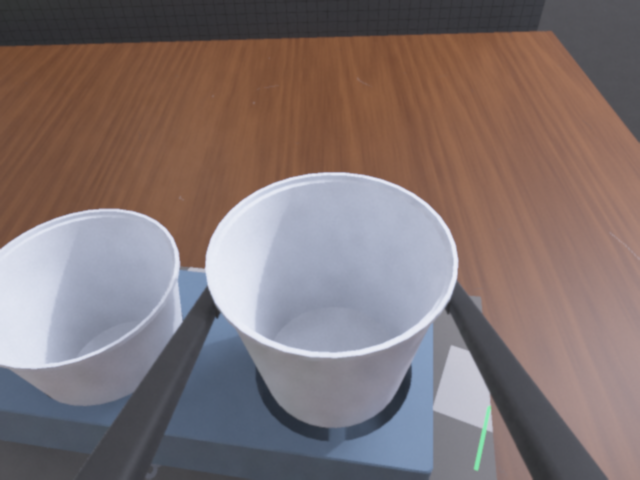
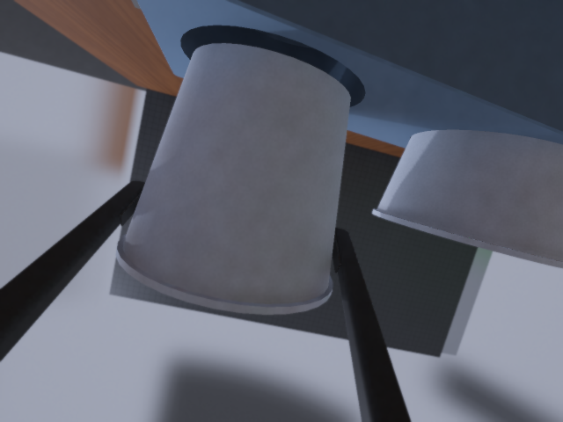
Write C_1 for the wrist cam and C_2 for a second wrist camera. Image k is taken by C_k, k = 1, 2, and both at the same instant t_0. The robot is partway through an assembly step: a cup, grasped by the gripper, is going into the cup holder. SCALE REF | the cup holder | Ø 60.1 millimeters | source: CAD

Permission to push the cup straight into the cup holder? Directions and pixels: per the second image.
Yes. It's lined up and straight, so guide it straight in.
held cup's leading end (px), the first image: (333, 361)
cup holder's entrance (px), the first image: (333, 364)
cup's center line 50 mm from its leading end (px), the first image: (331, 275)
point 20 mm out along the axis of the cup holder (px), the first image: (332, 334)
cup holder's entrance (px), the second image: (274, 78)
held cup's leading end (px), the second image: (273, 85)
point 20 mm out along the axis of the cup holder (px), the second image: (260, 138)
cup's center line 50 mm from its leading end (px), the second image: (239, 228)
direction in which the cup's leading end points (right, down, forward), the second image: [0.24, -0.96, -0.12]
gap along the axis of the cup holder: 2.1 mm
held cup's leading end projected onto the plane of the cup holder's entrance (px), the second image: (274, 78)
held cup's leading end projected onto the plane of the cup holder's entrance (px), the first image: (333, 364)
